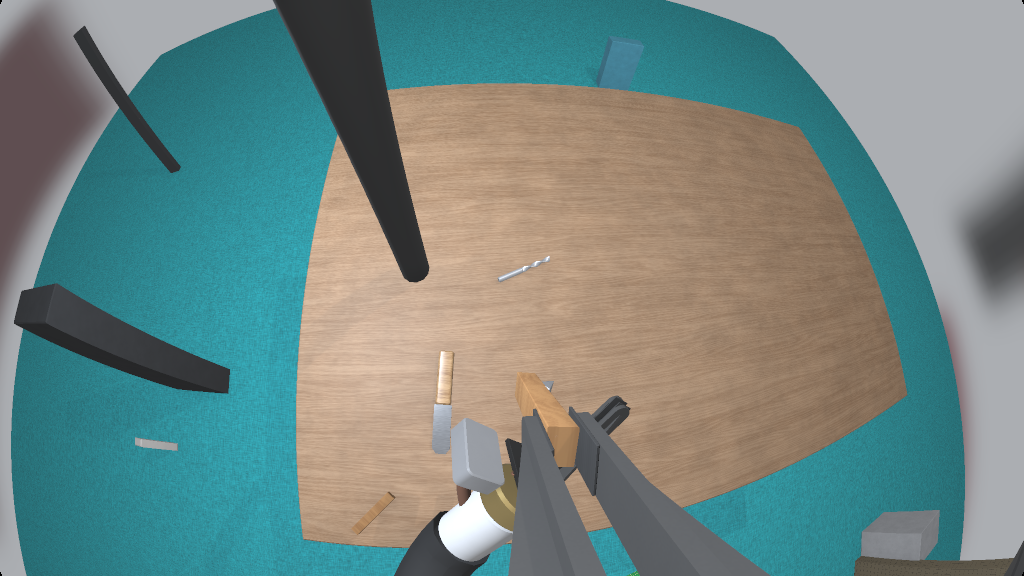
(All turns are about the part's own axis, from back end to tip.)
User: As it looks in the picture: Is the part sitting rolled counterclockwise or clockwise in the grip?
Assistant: clockwise
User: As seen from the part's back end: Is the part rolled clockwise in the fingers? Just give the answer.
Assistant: yes
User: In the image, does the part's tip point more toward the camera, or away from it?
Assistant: away
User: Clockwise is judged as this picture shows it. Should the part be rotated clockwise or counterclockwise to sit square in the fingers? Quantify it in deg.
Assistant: counterclockwise, 7°
